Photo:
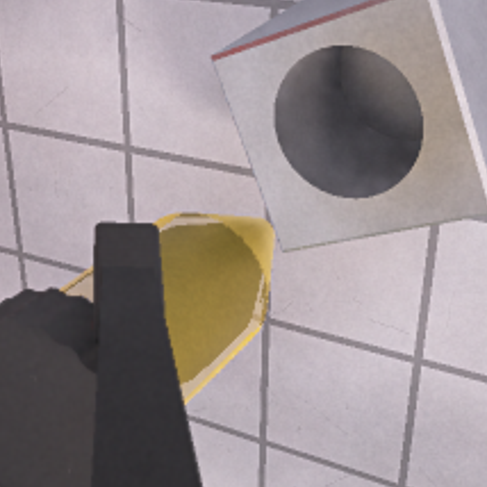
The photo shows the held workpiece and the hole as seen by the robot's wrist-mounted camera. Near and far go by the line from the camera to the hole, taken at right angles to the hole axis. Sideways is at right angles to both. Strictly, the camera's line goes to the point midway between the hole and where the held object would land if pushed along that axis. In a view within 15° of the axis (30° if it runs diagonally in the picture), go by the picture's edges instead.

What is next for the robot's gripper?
Tilt the held workpiece's tail end 2.4° away from the camera, pivoting on its tip. Shift the held workpiece 5 mm up in the image and 19 mm towards the camera. Then guide it straight in.
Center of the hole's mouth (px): (345, 124)
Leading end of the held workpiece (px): (258, 233)
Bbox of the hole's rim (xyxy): [273, 45, 423, 198]
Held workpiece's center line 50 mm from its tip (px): (125, 345)
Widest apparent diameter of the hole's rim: 158 px
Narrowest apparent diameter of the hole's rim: 144 px
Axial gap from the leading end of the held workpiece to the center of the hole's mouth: 19 mm
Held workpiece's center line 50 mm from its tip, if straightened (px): (123, 356)
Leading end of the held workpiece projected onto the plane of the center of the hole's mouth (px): (298, 197)
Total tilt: 2.7°
